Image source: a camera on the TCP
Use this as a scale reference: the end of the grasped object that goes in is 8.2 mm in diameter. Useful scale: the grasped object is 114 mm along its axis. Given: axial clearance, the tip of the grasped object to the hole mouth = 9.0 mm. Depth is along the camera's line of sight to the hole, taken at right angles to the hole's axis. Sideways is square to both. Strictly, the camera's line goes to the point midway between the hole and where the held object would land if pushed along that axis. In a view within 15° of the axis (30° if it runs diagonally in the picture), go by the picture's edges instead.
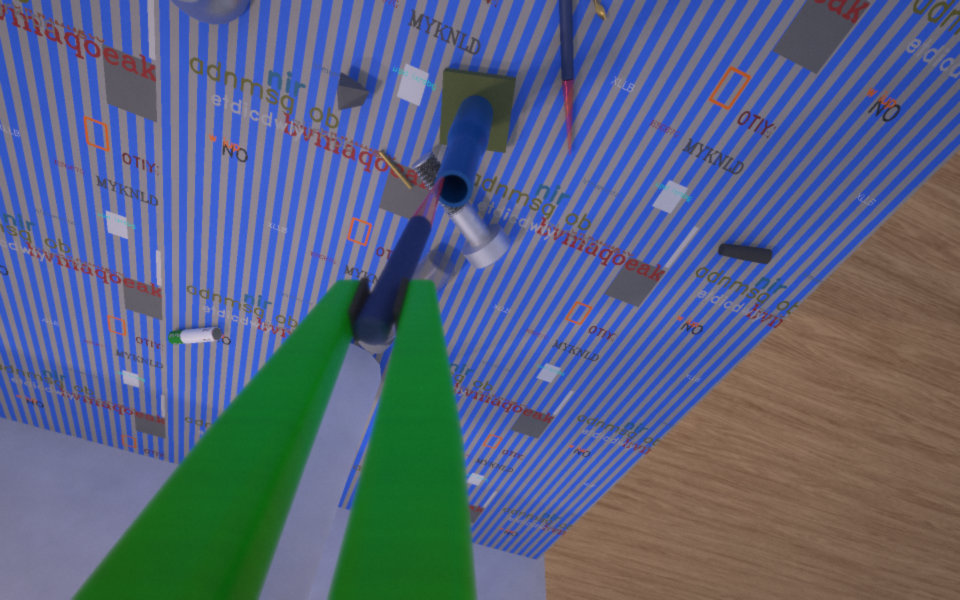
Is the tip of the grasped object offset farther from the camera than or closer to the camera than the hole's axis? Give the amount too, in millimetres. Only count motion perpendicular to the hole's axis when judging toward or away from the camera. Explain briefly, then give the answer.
Tip at [441, 178], hole at [452, 189]
Gap along the axis ≈ 9.0 mm
Pushed straight in, it lands at [444, 171]
Its miss has a component of 14.1 px closer to the camera
Scale that way ≈ 2.06 px/mm
Offset = 14.1 / 2.06 = 6.8 mm
=> closer, 6.8 mm
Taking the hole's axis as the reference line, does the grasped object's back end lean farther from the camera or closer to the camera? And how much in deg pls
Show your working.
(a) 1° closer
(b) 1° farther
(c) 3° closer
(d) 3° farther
Tip at [441, 178]
50 mm back along its center line: [420, 224]
If it were straight, that would be at [422, 231]
The difference has a component of 6.1 px closer to the camera
At about 2.52 px/mm, that's 6.1 / 2.52 = 2.4 mm
Its back end leans asin(2.4 / 50) = 3° that way, so its tip points farther from the camera
=> c
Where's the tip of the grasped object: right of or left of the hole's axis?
left
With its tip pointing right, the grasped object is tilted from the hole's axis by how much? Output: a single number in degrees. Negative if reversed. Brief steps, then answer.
Tip at [441, 178]
50 mm back along its center line: [420, 224]
If it were straight, that would be at [422, 231]
The difference has a component of 3.6 px left
At about 2.91 px/mm, that's 3.6 / 2.91 = 1.2 mm
Its back end leans asin(1.2 / 50) = 1° that way, so its tip points right
=> 1
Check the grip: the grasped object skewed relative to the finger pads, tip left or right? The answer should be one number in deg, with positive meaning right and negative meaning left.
4
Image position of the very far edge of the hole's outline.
[448, 202]
